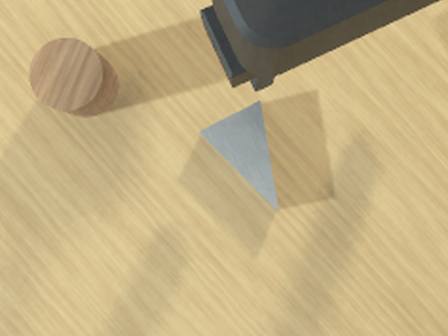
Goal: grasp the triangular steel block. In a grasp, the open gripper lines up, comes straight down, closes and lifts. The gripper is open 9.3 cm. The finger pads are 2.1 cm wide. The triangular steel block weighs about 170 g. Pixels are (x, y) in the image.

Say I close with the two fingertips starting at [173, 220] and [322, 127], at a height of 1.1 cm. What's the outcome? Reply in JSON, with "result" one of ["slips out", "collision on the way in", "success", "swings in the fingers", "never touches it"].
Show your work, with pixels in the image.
Way in: clear.
The fingers overlap it by 1.1 cm from their tips.
Width at the pads: 2.1 cm
Once gripped, the pads press on it about 20° from head-on.
Weight: about 170 g
Center of mass: [245, 148], 1.2 cm horizontally from the middle of where it's gripped
The pads can hold that.
Answer: {"result": "success"}
